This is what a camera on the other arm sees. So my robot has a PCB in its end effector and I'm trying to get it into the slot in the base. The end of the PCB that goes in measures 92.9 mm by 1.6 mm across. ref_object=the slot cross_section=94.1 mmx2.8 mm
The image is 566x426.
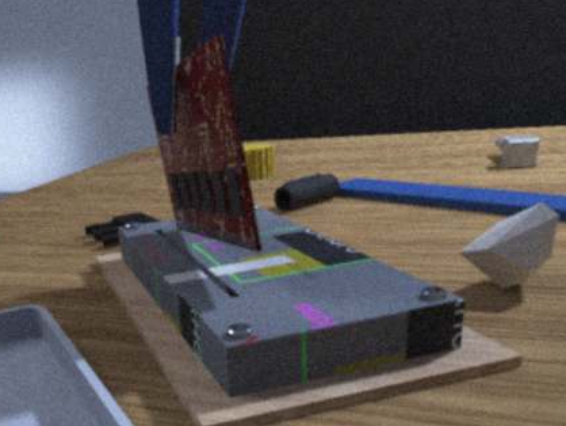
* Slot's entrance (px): [189, 257]
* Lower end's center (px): [211, 237]
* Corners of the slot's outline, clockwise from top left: [155, 230], [161, 229], [239, 294], [230, 296]
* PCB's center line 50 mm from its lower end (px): [181, 89]
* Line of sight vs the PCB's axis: 81°
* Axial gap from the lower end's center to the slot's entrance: 6.7 mm
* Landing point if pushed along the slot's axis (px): [212, 256]

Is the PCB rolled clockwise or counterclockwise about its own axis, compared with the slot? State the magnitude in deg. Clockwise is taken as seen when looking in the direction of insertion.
0°

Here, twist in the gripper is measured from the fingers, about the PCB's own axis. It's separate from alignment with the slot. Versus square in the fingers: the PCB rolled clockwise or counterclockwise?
Counterclockwise

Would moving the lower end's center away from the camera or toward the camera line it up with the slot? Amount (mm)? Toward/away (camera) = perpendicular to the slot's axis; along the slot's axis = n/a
Away, 1.5 mm

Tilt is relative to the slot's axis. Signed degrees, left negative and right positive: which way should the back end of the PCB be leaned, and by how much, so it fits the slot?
+7°

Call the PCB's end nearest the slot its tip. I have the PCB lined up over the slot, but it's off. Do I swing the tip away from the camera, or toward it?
Away from the camera.

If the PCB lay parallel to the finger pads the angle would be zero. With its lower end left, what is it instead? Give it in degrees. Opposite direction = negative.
-17
